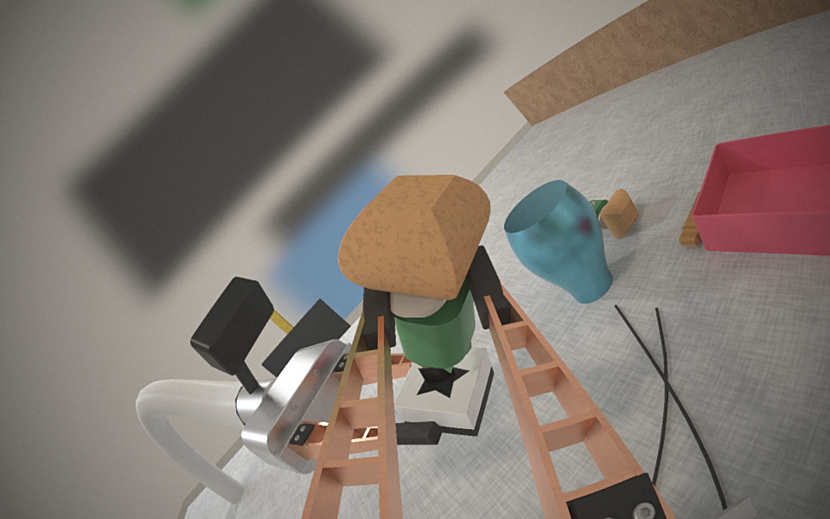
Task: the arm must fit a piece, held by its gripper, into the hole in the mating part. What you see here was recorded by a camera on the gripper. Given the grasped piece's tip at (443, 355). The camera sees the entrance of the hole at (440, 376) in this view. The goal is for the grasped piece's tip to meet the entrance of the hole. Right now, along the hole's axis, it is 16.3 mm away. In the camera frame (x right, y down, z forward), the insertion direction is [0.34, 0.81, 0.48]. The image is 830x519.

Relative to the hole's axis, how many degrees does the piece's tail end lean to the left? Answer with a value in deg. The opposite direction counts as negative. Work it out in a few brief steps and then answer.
Tip at (443, 355)
50 mm back along its center line: (427, 270)
If it were straight, that would be at (405, 269)
The difference has a component of 19.5 px to the right
At about 2.68 px/mm, that's 19.5 / 2.68 = 7.3 mm
Its tail end leans asin(7.3 / 50) = 8° that way, so its tip points to the left
Final answer: -8
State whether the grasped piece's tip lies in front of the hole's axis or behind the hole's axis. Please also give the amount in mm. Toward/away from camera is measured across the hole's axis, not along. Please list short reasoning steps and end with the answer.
Tip at (443, 355), hole at (440, 376)
Gap along the axis ≈ 16.3 mm
Pushed straight in, it lands at (453, 376)
Its miss has a component of 5.4 px toward the viewer
Scale that way ≈ 1.48 px/mm
Offset = 5.4 / 1.48 = 3.6 mm
Final answer: In front, 3.6 mm
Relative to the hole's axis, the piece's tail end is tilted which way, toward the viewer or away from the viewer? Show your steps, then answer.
Tip at (443, 355)
50 mm back along its center line: (427, 270)
If it were straight, that would be at (405, 269)
The difference has a component of 7.9 px toward the viewer
At about 1.35 px/mm, that's 7.9 / 1.35 = 5.9 mm
Its tail end leans asin(5.9 / 50) = 7° that way, so its tip points away from the viewer
Final answer: Toward
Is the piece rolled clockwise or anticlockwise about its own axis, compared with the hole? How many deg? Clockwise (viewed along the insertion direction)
Clockwise, 2°
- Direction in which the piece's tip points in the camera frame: [0.17, 0.81, 0.56]
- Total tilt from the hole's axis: 11°
